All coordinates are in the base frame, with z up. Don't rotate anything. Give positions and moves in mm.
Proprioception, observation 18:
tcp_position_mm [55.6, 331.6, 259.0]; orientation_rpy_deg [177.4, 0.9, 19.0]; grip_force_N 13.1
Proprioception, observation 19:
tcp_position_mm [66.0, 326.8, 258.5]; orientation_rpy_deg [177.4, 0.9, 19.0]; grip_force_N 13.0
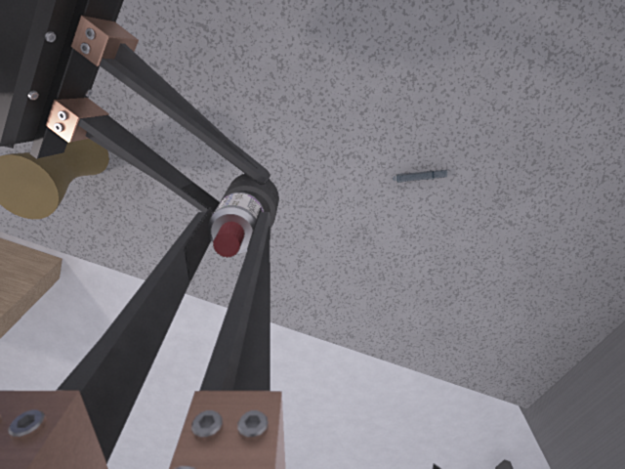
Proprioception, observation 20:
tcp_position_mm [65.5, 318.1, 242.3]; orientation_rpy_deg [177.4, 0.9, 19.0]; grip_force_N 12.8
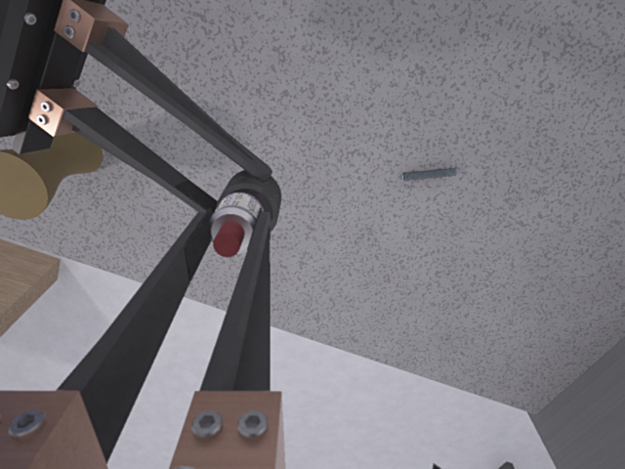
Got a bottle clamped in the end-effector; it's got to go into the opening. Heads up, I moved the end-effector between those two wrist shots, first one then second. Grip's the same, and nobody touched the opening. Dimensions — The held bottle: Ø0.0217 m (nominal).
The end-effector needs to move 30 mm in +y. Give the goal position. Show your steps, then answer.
Now at [65.5, 318.1, 242.3]
Move by [0.0, 30.0, 0.0]
x: 65.5 + 0.0 = 65.5
y: 318.1 + 30.0 = 348.1
z: 242.3 + 0.0 = 242.3
=> [65.5, 348.1, 242.3]

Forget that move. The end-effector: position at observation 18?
[55.6, 331.6, 259.0]
